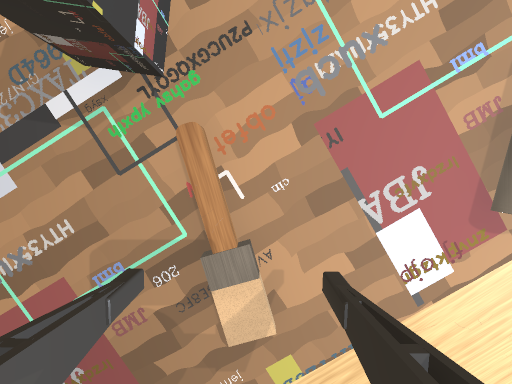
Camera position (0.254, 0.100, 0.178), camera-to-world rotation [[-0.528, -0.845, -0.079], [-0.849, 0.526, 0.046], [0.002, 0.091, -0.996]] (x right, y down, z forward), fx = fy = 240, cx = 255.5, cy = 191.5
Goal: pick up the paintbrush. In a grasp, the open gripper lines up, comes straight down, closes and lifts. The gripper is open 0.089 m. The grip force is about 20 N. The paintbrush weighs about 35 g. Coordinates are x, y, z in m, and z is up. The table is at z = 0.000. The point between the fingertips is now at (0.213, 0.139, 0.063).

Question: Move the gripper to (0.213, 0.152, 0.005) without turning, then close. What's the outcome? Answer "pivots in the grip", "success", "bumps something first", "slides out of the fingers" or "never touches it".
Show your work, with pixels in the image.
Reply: Open fingertips: (165, 252) and (285, 254)
Their height above the table: 0.005 m
Way in: clear.
The fingers overlap it by 0.008 m from their tips.
Width at the pads: 0.038 m
Once gripped, the pads press on it about 10° from head-on.
Weight: about 35 g
Center of mass: (226, 249), 0.003 m horizontally from the middle of where it's gripped
The pads can hold that.
Answer: success

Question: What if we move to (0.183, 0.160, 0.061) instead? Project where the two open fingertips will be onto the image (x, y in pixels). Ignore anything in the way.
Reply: (144, 344) and (314, 346)

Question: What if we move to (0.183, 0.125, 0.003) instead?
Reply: (217, 266) and (335, 268)

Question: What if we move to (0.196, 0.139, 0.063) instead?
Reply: (163, 305) and (339, 308)
